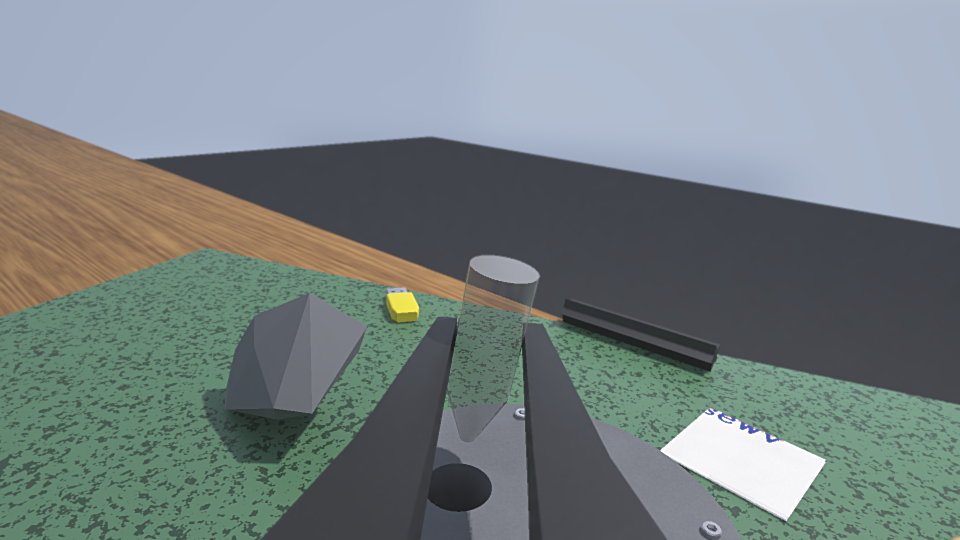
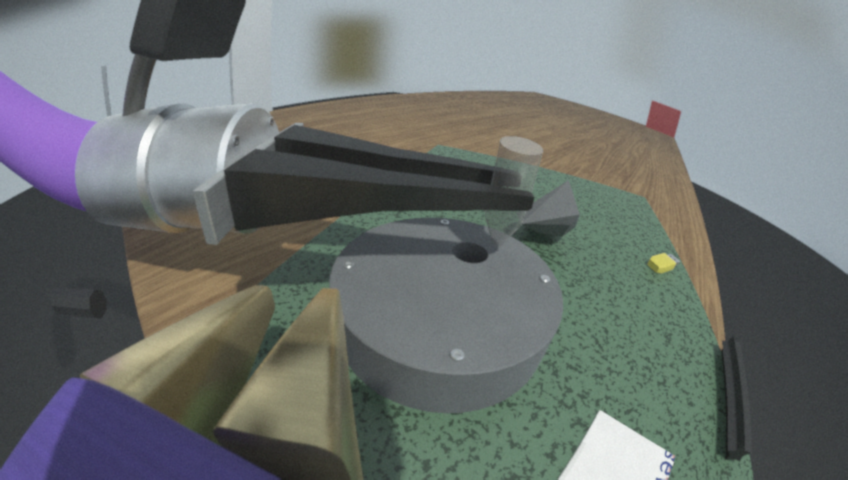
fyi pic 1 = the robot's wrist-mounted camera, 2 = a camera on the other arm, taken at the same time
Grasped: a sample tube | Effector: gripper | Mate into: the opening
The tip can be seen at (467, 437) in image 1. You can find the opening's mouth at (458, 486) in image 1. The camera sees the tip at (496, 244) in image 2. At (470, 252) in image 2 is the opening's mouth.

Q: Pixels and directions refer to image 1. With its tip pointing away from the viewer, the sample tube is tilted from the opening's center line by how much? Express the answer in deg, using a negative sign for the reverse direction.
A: 1
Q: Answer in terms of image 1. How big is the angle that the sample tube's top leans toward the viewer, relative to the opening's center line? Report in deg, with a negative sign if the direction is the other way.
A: 1
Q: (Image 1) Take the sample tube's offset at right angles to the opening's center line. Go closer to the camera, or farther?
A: Closer.
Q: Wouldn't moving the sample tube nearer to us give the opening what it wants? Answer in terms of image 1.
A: Yes
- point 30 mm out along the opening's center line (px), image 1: (462, 394)
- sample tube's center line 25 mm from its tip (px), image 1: (483, 365)
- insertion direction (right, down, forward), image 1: [-0.06, 0.94, 0.34]
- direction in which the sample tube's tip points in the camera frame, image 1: [-0.19, 0.92, 0.35]
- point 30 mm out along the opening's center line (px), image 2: (480, 200)
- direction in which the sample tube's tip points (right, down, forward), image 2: [-0.07, 0.76, 0.64]
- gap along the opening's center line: 7.5 mm
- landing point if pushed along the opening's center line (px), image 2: (493, 255)
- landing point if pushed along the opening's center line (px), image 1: (465, 457)
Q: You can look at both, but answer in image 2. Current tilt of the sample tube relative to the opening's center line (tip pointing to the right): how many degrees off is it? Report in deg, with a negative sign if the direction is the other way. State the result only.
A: -1
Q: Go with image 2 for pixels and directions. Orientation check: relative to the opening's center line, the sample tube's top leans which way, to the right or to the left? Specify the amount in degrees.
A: 1 degree right
